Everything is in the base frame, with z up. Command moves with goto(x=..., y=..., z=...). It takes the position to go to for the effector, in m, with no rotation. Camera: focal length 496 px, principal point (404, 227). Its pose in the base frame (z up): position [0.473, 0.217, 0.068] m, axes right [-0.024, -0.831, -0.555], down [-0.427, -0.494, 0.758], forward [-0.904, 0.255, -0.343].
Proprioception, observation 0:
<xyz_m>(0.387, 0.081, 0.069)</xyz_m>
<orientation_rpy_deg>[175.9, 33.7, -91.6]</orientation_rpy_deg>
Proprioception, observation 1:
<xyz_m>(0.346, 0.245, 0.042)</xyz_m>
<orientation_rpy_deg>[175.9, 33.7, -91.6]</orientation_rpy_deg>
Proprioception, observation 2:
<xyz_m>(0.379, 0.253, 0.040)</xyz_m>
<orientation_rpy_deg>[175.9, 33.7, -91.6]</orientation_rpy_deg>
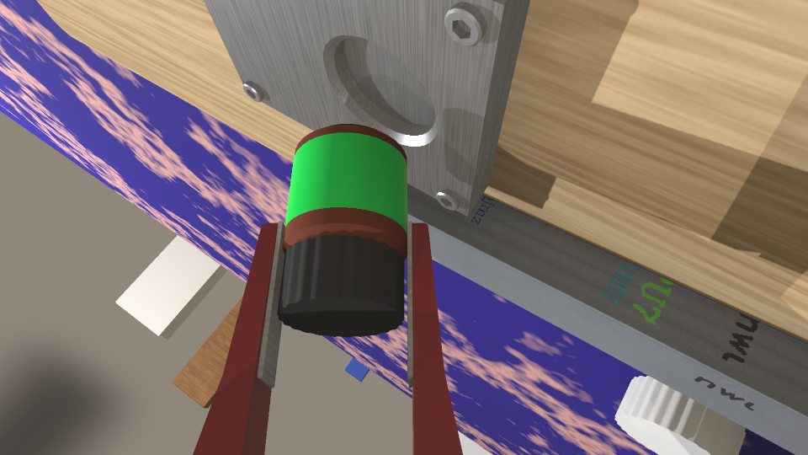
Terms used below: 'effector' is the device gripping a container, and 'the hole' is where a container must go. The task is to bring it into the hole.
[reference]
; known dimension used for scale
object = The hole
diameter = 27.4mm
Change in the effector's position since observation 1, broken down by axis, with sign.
(0.033, 0.008, -0.002)

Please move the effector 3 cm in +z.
goto(x=0.379, y=0.253, z=0.070)
